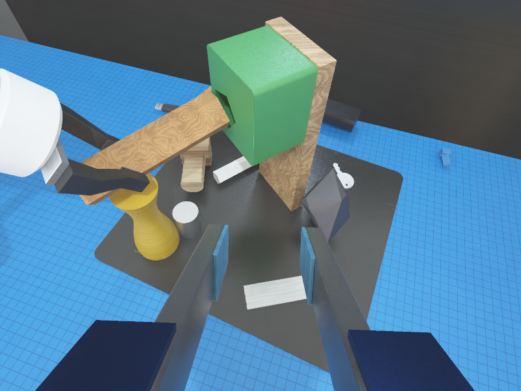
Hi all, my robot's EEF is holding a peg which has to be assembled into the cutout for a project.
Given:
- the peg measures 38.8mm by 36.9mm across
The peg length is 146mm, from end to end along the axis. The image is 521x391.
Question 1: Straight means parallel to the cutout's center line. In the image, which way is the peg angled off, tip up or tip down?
Tip up
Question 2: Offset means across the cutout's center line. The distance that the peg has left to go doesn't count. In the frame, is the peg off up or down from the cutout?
up
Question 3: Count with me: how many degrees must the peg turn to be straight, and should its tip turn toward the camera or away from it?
7.3 degrees, away from the camera.
